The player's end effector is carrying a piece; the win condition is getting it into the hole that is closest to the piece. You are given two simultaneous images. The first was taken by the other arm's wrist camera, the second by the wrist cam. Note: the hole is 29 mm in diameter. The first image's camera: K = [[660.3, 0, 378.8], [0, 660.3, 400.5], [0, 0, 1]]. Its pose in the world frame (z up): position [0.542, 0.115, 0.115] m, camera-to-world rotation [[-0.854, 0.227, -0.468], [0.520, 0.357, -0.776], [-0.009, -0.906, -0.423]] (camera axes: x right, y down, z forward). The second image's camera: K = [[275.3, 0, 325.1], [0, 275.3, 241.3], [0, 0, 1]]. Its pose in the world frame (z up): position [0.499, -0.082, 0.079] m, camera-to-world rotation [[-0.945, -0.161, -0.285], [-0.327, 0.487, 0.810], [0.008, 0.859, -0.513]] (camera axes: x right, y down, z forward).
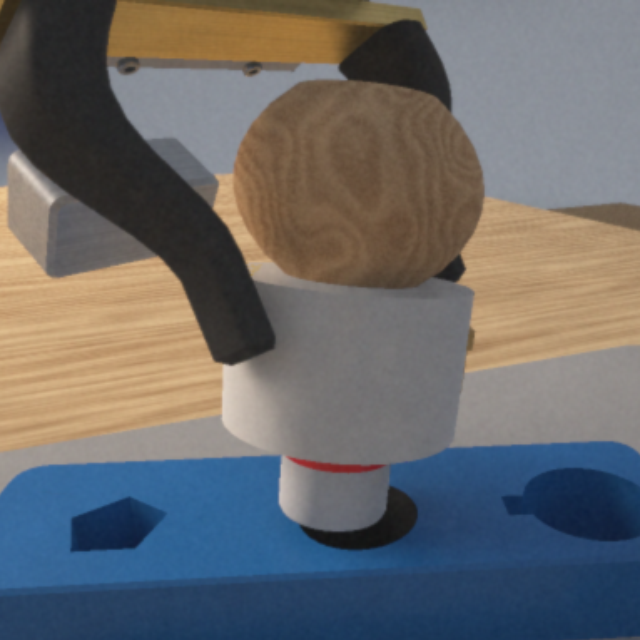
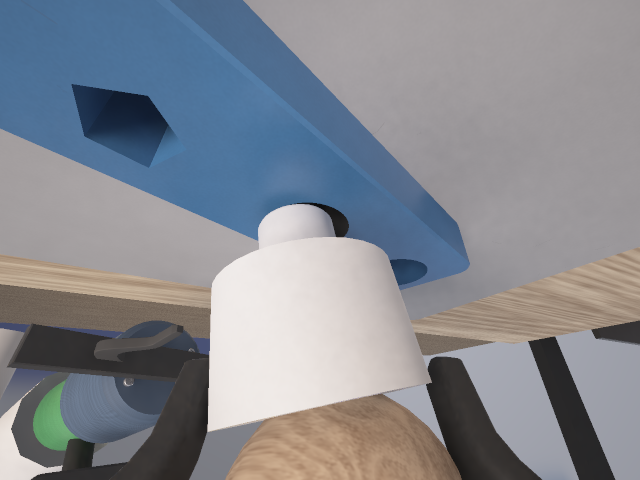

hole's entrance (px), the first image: [357, 512]
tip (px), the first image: [332, 506]
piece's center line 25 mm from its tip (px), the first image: [341, 407]
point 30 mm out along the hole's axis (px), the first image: [354, 399]
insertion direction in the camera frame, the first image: [0.01, 0.91, 0.42]
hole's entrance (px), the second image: [308, 227]
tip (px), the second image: [295, 226]
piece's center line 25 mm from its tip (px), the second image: [306, 294]
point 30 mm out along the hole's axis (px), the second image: [306, 309]
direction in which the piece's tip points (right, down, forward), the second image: [-0.19, -0.84, 0.51]
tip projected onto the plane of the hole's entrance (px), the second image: [295, 221]
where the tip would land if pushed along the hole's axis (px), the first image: [332, 514]

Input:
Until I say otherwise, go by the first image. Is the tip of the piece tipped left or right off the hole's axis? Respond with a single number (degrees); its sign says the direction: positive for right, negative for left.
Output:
-6.7

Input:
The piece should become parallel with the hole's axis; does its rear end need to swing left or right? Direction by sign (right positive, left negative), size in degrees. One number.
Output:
-6.7

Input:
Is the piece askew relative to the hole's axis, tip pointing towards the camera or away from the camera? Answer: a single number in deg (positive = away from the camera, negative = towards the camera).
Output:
-7.9

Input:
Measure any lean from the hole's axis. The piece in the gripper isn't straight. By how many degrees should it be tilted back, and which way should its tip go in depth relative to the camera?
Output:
7.9°, tip away from the camera

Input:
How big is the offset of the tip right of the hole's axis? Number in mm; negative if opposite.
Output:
-6.0

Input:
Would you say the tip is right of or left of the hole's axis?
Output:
left

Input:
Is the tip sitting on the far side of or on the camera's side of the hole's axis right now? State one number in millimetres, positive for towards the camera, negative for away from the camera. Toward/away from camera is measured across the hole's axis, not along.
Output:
+0.4

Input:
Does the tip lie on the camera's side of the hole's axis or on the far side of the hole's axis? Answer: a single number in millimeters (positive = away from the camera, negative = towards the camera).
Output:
-0.4

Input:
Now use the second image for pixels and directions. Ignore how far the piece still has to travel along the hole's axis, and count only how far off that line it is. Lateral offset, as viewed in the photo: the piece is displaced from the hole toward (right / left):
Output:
Left

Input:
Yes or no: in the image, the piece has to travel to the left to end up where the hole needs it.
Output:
No
